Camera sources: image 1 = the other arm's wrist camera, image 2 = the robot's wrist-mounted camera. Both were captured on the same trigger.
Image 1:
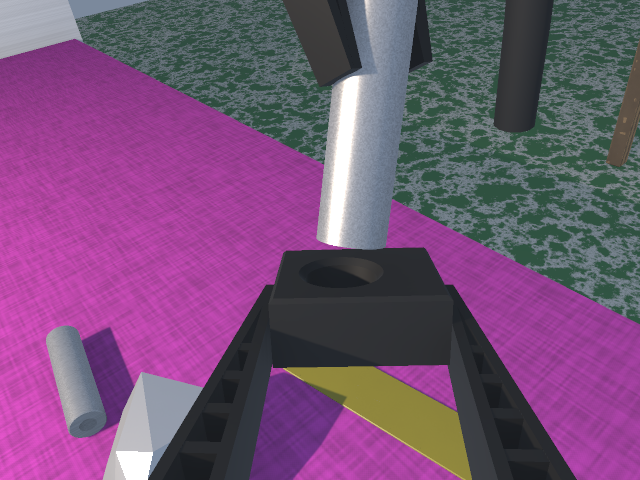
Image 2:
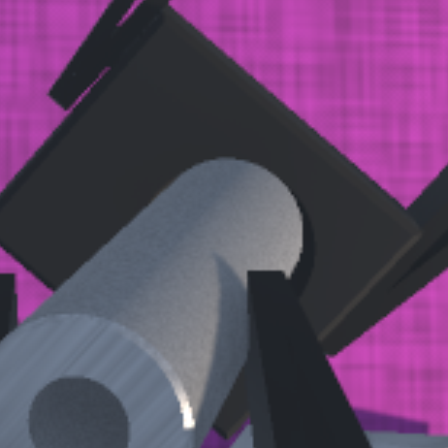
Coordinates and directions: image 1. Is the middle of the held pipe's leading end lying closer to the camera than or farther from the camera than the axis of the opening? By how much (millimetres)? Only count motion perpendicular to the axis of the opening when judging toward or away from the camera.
closer, 3.6 mm
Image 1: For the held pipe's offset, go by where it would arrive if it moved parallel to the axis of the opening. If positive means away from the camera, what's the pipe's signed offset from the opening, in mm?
-3.6 mm
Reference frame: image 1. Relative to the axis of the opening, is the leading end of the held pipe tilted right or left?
left
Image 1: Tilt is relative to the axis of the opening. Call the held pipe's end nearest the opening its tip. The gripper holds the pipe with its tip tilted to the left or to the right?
The tip is tilted to the left.
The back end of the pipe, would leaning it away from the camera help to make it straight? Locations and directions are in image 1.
No
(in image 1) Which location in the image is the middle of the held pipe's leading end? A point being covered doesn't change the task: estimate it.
(351, 241)
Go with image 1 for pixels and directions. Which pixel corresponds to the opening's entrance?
(340, 271)
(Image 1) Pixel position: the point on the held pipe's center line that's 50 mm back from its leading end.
(373, 49)
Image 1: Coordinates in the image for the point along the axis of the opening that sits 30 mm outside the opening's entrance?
(338, 166)
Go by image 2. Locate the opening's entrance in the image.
(225, 249)
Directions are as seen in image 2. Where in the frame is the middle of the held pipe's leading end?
(229, 230)
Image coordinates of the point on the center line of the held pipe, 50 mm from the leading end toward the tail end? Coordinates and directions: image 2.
(144, 341)
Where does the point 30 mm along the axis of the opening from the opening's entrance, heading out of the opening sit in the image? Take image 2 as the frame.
(231, 307)
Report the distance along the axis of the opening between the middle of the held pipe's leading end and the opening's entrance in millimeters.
10.0 mm
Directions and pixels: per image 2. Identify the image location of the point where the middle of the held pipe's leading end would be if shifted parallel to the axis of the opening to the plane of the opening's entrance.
(227, 215)
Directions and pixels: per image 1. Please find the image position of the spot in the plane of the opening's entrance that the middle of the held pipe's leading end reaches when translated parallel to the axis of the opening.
(351, 276)
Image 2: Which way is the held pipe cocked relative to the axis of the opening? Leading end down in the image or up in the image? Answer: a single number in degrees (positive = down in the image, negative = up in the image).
-1
